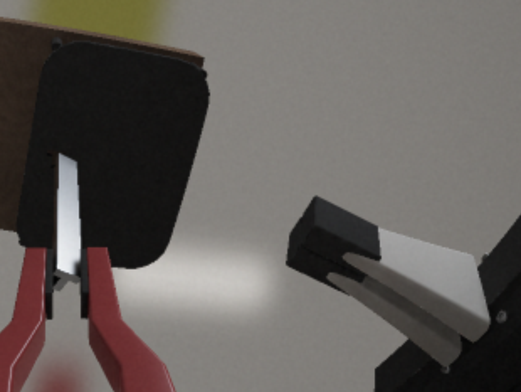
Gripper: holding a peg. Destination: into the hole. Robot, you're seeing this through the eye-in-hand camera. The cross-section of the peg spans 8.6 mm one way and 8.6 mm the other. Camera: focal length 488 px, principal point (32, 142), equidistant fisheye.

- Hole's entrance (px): (55, 159)
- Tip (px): (62, 165)
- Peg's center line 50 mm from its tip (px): (62, 242)
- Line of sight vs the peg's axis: 31°
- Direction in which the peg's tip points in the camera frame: [0.05, -0.48, 0.87]
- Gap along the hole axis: 25 mm
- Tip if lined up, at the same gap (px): (55, 181)
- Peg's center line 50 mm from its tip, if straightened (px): (65, 222)
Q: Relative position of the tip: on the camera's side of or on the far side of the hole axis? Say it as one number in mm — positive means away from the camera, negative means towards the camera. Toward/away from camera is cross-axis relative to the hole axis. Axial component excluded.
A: -7
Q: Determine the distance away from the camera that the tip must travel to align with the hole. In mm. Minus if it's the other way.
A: 7
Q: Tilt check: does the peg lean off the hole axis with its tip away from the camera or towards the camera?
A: Towards
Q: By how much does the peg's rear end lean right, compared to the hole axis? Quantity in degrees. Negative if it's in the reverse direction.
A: -1
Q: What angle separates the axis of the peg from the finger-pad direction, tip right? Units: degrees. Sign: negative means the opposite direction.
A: 0
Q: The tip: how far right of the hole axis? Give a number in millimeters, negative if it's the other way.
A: 3
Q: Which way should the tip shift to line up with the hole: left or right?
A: Left
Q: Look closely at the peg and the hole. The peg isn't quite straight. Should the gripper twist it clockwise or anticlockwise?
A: anticlockwise
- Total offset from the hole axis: 8 mm
